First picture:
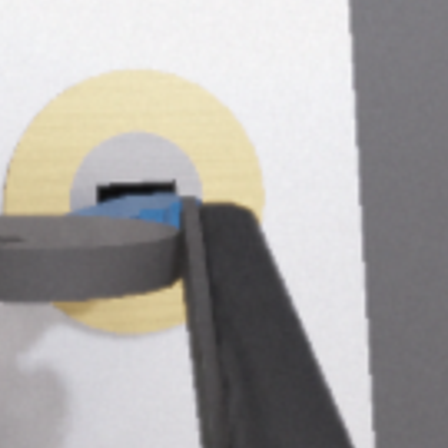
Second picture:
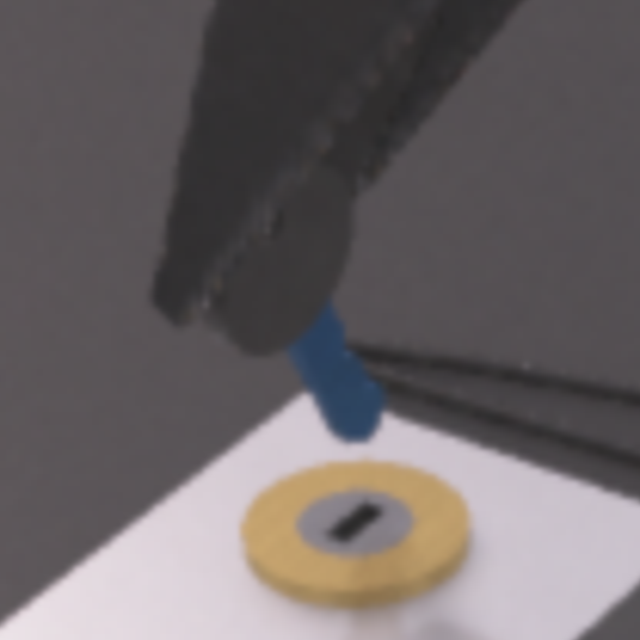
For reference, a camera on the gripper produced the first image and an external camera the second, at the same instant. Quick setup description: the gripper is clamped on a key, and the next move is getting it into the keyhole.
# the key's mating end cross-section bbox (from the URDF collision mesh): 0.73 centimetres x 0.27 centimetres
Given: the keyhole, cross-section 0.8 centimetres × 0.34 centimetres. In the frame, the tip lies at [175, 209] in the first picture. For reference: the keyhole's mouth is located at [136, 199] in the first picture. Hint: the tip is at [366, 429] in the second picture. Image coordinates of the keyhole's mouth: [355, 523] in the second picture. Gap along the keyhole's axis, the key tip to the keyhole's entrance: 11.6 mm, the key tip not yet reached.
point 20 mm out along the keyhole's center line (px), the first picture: [166, 201]
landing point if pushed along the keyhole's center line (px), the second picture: [372, 516]
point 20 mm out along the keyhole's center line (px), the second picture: [343, 371]

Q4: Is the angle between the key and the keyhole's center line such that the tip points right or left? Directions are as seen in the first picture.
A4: right

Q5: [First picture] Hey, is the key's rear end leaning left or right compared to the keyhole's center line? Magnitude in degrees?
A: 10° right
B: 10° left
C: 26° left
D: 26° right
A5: C
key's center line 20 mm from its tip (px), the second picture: [315, 331]
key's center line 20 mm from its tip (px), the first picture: [101, 232]

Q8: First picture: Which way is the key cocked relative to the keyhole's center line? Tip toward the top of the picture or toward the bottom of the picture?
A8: up

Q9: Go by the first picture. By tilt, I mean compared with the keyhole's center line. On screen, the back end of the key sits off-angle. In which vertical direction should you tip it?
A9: Up
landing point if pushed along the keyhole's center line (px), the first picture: [158, 207]

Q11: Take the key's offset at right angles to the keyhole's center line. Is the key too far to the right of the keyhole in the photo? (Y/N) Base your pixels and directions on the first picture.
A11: Y

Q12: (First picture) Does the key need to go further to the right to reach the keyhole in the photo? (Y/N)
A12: N
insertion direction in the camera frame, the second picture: [0.10, 0.91, 0.40]

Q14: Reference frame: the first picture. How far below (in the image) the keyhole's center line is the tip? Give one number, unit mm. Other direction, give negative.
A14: 0.8

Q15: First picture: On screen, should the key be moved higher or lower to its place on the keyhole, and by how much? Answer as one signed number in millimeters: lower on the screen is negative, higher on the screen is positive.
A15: +0.8 mm

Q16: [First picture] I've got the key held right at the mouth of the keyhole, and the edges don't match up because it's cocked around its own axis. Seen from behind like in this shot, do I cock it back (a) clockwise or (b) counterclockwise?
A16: b

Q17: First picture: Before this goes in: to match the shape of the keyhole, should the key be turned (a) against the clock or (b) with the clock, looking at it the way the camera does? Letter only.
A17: a
